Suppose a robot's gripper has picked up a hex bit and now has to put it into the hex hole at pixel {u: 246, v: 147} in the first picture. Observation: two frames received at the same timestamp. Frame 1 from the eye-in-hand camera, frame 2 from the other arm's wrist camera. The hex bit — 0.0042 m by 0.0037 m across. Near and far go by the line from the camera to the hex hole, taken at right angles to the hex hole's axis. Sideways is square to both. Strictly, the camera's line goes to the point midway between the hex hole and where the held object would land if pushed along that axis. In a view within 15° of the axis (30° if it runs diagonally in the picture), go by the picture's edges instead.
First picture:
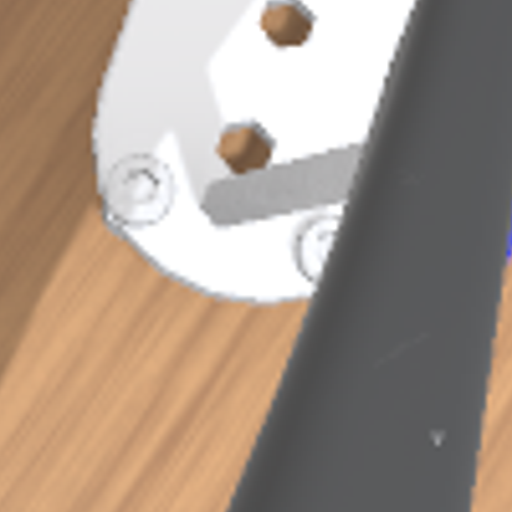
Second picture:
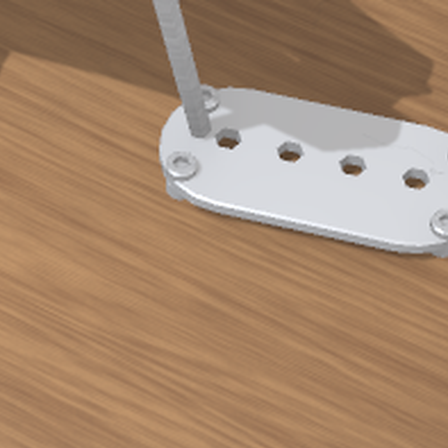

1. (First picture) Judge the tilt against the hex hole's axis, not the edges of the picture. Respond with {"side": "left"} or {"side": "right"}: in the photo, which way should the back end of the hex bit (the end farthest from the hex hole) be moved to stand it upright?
{"side": "left"}

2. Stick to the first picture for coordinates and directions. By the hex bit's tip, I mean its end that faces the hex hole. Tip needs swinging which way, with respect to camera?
Toward the camera.

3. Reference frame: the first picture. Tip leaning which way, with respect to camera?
Away from the camera.

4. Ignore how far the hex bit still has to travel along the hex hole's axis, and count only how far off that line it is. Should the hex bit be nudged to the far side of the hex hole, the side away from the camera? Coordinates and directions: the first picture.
Yes

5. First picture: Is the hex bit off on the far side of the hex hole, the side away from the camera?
No

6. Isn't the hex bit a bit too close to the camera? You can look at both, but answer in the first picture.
Yes
